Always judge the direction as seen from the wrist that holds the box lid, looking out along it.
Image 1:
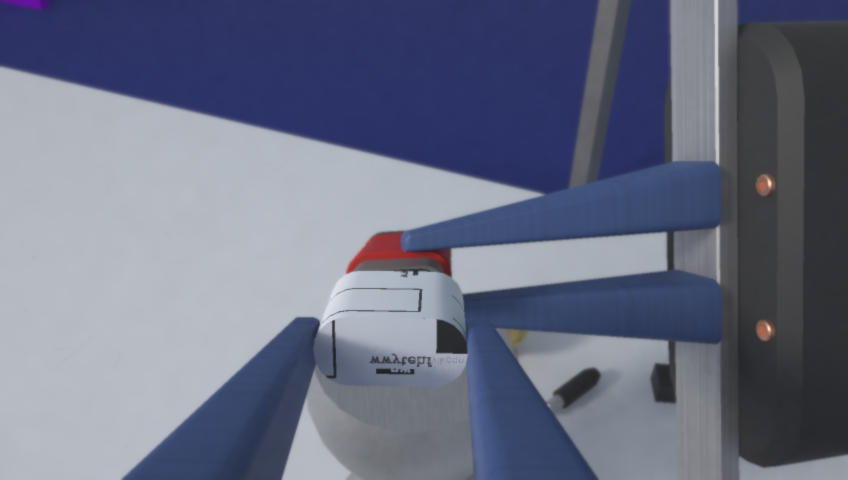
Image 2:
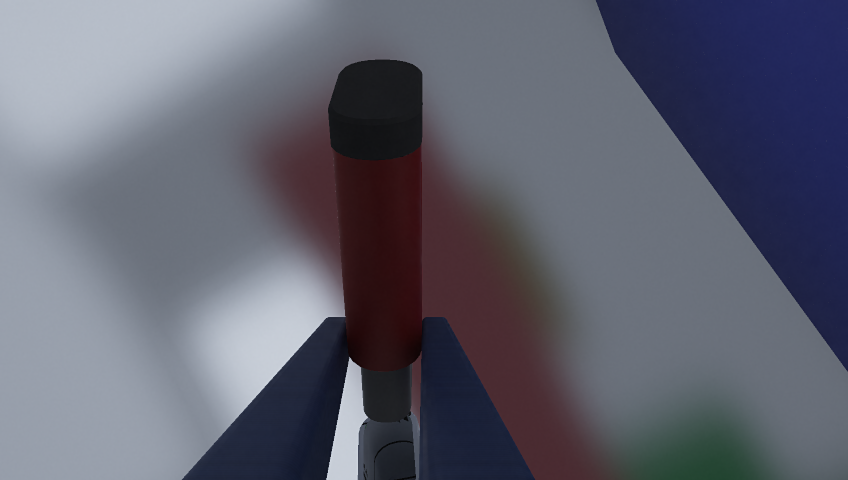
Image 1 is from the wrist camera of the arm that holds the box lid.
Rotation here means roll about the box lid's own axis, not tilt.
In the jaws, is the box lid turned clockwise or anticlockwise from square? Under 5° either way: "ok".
ok
